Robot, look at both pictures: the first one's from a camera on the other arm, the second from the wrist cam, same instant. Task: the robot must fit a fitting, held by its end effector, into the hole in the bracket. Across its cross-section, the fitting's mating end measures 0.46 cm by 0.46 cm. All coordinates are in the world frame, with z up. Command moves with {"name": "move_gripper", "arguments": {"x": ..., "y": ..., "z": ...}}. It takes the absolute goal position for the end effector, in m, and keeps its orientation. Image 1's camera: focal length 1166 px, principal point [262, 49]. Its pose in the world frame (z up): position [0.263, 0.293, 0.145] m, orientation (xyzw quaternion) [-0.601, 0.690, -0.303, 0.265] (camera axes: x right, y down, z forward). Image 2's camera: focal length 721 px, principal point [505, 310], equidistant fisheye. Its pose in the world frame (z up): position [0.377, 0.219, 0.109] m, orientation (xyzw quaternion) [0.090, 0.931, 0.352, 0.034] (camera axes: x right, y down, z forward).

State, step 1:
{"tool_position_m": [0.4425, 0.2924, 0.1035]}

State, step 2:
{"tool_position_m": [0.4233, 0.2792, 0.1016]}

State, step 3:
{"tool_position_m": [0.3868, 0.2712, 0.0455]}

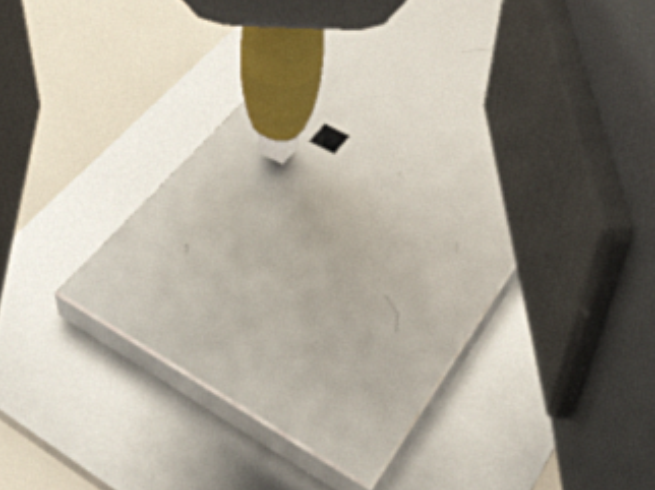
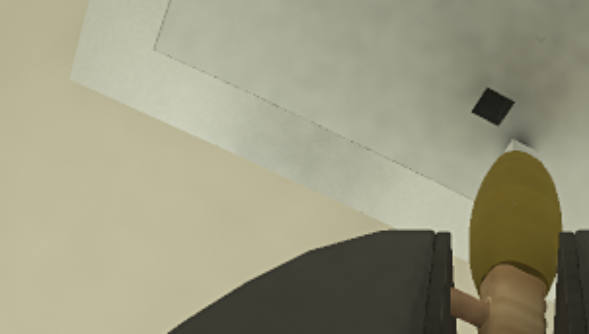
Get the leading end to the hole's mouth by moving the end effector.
{"name": "move_gripper", "arguments": {"x": 0.3891, "y": 0.2626, "z": 0.0444}}
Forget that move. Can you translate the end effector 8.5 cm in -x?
{"name": "move_gripper", "arguments": {"x": 0.3018, "y": 0.2712, "z": 0.0455}}
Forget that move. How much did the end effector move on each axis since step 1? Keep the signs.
[-0.0557, -0.0212, -0.0580]
